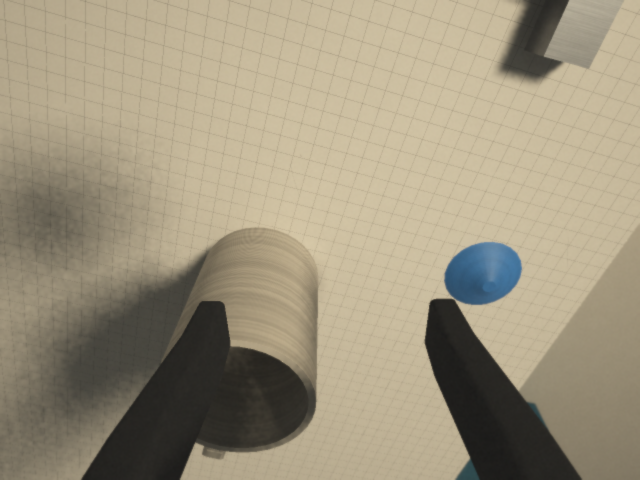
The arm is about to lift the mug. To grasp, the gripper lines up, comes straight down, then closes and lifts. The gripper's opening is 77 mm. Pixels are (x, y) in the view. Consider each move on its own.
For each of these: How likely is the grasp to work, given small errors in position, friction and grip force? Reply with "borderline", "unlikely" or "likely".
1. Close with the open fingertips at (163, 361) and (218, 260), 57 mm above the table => unlikely
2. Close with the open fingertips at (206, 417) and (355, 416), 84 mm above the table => unlikely
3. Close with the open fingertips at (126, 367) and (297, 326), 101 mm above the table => unlikely
